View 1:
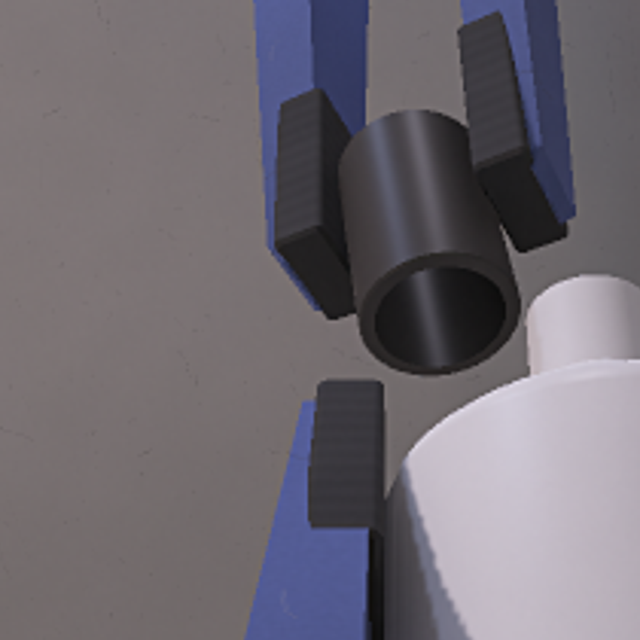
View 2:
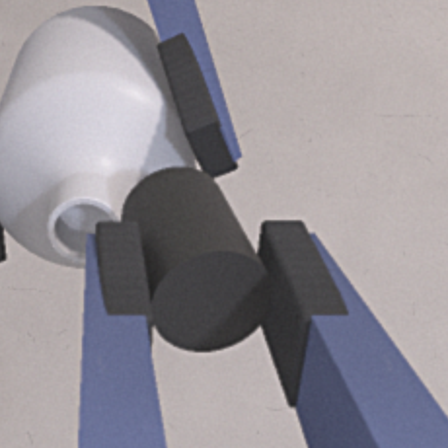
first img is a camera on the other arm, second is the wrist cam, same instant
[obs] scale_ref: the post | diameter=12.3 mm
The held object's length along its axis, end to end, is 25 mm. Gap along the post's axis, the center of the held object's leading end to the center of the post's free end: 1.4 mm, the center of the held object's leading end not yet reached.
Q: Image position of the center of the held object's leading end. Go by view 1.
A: (440, 318)

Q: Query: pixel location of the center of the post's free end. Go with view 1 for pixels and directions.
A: (588, 316)

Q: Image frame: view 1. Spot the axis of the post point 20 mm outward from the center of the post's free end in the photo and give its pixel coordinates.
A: (572, 176)

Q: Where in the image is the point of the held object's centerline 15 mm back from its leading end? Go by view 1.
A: (421, 227)

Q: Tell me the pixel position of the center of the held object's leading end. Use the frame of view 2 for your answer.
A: (172, 212)

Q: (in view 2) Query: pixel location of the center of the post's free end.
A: (84, 231)

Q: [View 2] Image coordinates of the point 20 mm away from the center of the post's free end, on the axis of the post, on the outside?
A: (80, 294)

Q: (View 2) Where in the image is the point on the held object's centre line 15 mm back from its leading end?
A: (194, 263)

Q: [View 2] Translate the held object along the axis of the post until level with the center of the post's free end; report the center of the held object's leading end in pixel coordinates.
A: (171, 208)

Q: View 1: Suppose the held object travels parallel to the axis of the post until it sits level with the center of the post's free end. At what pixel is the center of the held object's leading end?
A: (440, 329)

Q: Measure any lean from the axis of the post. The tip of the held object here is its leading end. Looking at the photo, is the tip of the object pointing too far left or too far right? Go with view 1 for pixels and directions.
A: It's pointing too far right.

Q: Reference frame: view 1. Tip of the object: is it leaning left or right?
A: Right.

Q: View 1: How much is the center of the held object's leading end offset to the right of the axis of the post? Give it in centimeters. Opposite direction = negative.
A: -1.5

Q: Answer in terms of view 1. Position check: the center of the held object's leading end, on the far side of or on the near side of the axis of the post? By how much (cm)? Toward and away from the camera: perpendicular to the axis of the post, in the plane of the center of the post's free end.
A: 0.0 cm

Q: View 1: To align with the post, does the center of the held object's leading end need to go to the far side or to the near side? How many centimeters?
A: 0.0 cm

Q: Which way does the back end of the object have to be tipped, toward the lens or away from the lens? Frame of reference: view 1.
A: Toward the lens

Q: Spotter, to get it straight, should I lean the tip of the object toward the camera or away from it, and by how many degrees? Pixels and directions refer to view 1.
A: Away from the camera, 6.3°

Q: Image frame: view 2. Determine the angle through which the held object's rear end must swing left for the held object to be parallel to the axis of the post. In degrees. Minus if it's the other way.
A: 8.6

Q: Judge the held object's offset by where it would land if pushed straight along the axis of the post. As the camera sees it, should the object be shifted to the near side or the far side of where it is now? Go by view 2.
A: the far side
